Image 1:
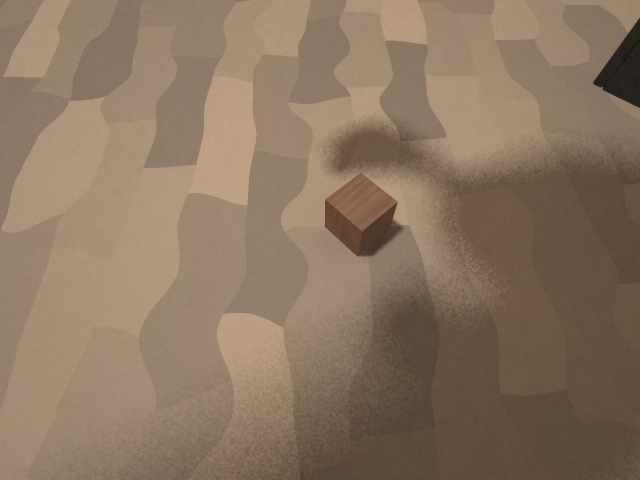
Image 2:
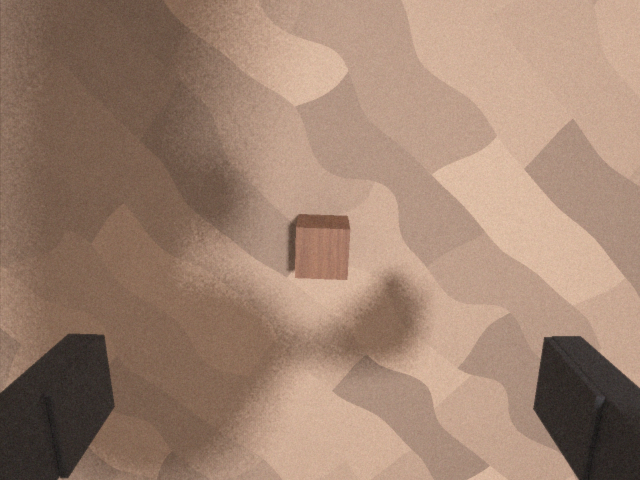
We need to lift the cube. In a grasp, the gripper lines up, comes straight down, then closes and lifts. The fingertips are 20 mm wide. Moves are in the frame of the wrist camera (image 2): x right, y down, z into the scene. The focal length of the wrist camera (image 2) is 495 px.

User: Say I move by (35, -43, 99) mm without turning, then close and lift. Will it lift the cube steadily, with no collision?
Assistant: No.

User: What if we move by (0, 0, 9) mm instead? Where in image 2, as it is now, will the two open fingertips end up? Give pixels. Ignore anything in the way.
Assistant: (124, 360) and (523, 362)
